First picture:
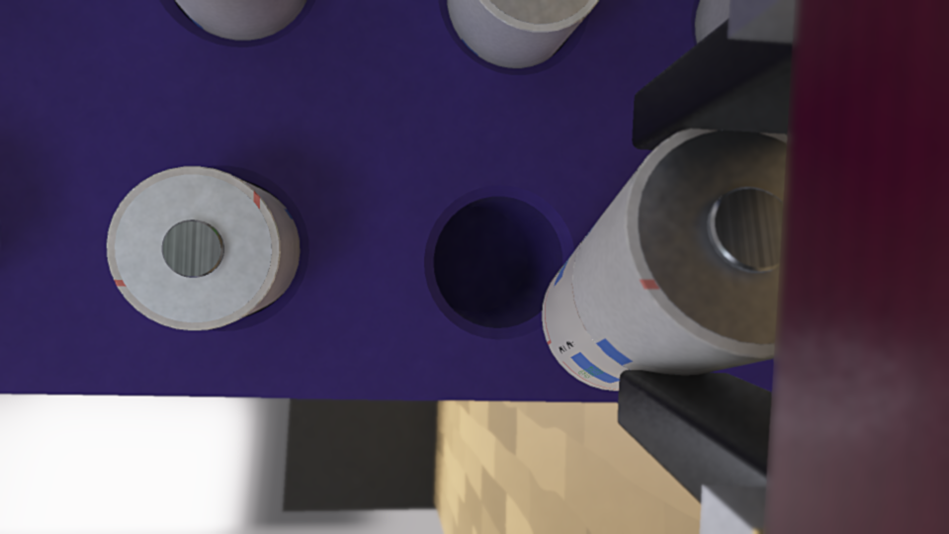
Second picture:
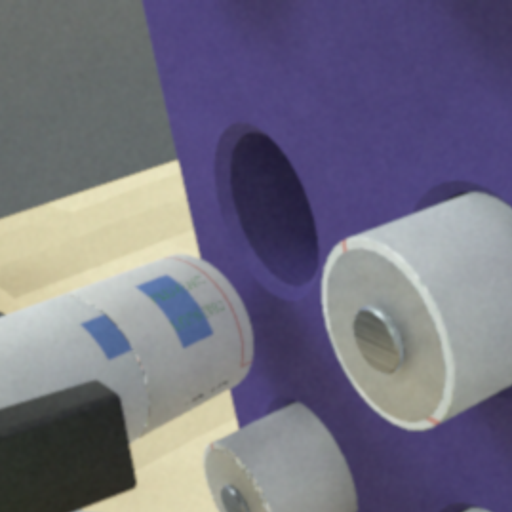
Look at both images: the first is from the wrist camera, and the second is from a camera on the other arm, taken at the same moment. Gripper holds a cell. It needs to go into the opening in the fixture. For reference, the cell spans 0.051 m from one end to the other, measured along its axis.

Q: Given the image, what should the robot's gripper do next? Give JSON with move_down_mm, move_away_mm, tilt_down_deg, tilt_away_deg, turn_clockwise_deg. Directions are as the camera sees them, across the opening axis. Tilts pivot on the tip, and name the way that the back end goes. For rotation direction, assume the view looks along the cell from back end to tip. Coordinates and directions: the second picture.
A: {"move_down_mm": -13.6, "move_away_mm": -16.0, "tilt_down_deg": -2, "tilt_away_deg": 18, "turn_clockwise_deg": 0}

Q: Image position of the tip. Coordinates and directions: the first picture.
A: (611, 319)

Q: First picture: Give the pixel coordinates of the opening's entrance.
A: (501, 262)

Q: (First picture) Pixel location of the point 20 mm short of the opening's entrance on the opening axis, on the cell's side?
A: (524, 265)

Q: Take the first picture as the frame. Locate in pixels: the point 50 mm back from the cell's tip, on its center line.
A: (748, 231)

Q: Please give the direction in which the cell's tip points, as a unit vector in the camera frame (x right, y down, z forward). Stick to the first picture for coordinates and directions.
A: [-0.06, 0.27, 0.96]

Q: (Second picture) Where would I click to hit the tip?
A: (199, 323)

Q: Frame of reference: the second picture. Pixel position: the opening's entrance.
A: (264, 215)

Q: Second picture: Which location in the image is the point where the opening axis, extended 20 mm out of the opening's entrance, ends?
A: (160, 249)

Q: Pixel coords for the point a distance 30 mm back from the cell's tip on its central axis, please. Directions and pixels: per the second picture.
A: (67, 383)

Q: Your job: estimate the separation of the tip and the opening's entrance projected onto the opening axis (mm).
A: 12.0 mm

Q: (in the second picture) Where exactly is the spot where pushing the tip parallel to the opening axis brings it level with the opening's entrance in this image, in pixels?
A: (254, 301)

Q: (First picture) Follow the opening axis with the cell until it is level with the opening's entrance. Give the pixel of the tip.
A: (588, 312)

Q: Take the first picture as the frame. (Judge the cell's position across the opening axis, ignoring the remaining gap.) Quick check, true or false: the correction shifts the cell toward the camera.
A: True

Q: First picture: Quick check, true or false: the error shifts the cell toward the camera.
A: False

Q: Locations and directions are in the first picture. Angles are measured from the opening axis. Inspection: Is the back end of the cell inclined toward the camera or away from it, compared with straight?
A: The back end is inclined 9° toward the camera.
